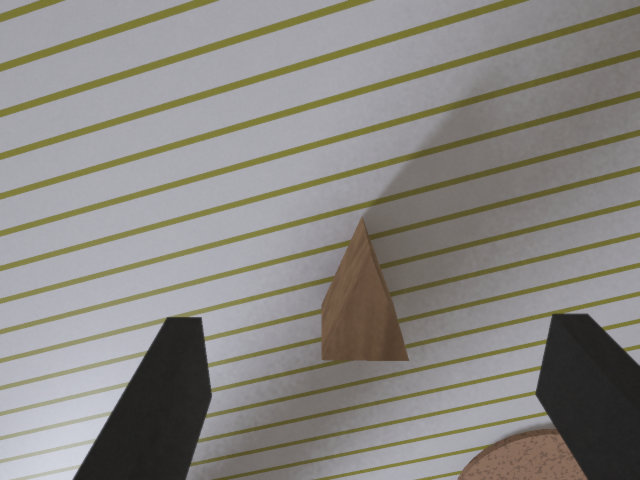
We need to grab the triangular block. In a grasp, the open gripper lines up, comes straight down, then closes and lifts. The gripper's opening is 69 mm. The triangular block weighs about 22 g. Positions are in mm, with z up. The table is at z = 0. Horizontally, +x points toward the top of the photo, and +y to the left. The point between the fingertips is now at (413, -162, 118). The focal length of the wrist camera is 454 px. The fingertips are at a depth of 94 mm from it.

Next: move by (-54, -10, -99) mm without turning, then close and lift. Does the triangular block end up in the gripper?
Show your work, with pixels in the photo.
Open fingertips: (291, 320) and (443, 318)
Their height above the table: 19 mm
Way in: clear.
The fingers overlap it by 25 mm from their tips.
Width at the pads: 35 mm
Once gripped, the pads press on it head-on.
Weight: about 22 g
Center of mass: (362, 299), 12 mm horizontally from the middle of where it's gripped
The pads can hold that.
Answer: Yes.

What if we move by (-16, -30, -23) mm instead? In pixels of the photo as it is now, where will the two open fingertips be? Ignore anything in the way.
(344, 353) and (604, 351)

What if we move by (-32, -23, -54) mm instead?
(319, 335) and (520, 334)
